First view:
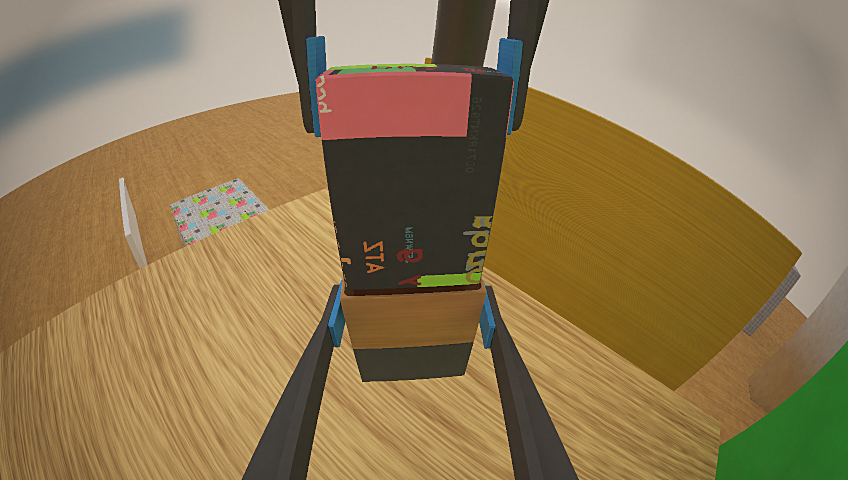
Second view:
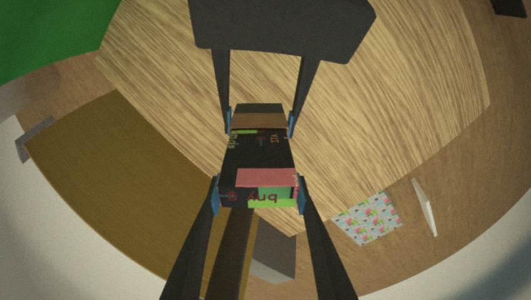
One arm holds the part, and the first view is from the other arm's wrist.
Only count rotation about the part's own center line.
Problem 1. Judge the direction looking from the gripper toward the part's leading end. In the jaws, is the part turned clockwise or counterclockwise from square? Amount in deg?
0.0°
